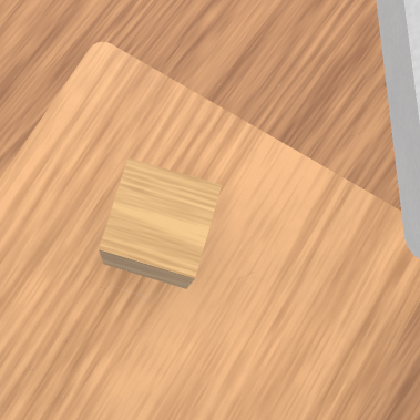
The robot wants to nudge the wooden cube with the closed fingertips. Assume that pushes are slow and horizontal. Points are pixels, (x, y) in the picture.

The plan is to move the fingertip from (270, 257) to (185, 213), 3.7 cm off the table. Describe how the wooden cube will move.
It slides, and turns counterclockwise by about 25° (seen from above).
